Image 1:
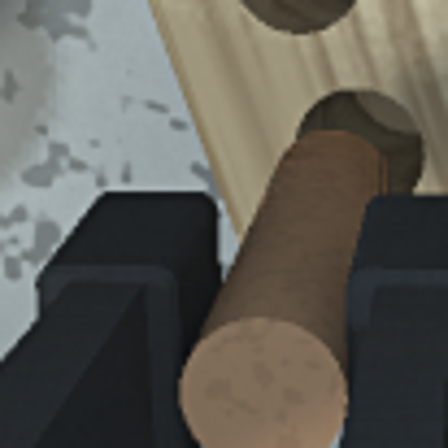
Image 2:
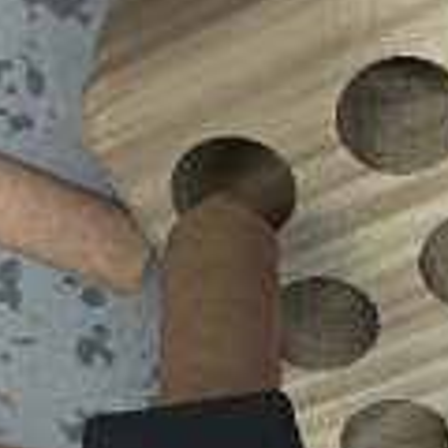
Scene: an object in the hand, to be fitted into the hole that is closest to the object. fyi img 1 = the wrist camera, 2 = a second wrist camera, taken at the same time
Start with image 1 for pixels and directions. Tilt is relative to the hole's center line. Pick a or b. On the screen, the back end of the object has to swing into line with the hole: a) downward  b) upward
a
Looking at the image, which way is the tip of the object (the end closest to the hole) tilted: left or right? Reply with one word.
left
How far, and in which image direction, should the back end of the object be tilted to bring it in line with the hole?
7° to the left
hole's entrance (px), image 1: [359, 152]
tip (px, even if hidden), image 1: [338, 169]
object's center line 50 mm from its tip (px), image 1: [282, 340]
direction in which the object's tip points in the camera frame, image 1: [-0.01, -0.33, 0.94]
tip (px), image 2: [222, 204]
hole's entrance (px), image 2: [233, 192]
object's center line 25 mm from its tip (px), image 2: [220, 382]
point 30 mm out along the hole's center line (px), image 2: [207, 377]
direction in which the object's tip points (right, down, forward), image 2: [-0.01, -0.80, 0.60]
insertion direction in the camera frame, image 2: [0.07, -0.73, 0.68]
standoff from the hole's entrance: 4.2 mm
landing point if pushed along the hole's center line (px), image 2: [225, 181]
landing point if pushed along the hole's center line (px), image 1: [346, 157]
